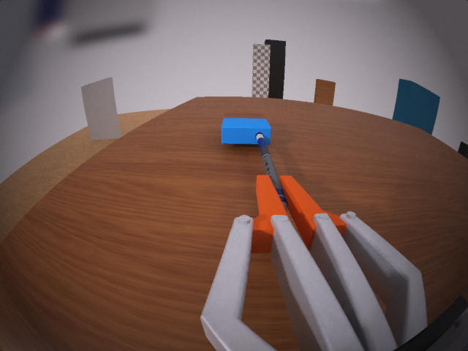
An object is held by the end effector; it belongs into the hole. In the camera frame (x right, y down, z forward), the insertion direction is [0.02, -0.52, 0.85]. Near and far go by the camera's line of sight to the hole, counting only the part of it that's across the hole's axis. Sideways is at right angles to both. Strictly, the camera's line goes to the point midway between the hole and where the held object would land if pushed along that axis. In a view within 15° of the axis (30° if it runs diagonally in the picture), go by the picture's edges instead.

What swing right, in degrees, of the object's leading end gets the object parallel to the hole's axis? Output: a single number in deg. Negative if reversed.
0
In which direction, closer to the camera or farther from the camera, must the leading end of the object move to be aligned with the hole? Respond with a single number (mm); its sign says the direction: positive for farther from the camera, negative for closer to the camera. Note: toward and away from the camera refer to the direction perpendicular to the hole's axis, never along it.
0
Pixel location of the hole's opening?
x=259, y=136
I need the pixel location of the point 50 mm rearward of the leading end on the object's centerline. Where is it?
x=265, y=154
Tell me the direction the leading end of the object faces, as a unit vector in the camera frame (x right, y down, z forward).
[0.02, -0.52, 0.85]
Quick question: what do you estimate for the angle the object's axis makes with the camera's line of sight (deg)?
21°
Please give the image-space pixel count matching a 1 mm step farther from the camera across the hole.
0.8
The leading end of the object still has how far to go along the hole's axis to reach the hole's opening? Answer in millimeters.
Unclear at this size: roughly 0 to 20 mm. A closer look would settle it.
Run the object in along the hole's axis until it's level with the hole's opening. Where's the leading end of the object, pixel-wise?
x=259, y=136
